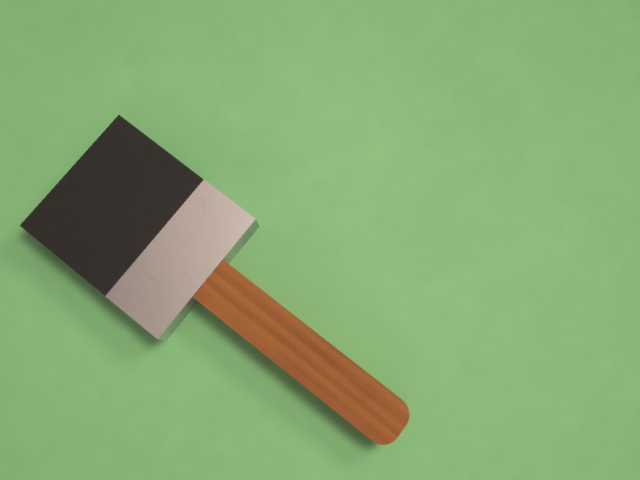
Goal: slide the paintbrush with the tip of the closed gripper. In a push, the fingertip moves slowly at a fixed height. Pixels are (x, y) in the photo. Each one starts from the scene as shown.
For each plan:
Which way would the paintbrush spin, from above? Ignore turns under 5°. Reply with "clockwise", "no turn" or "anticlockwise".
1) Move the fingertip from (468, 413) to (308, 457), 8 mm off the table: clockwise
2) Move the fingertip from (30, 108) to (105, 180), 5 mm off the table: no turn
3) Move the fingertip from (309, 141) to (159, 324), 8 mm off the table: clockwise
